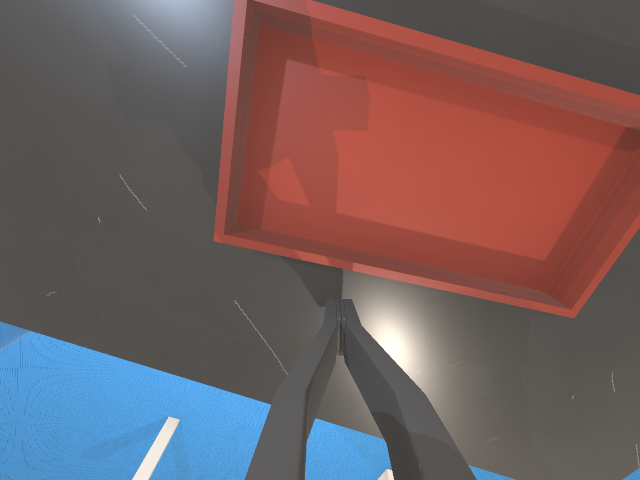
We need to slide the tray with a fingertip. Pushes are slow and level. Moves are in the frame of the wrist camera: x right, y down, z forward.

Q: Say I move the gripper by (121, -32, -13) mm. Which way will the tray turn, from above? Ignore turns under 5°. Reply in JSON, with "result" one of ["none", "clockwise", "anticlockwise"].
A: {"result": "anticlockwise"}
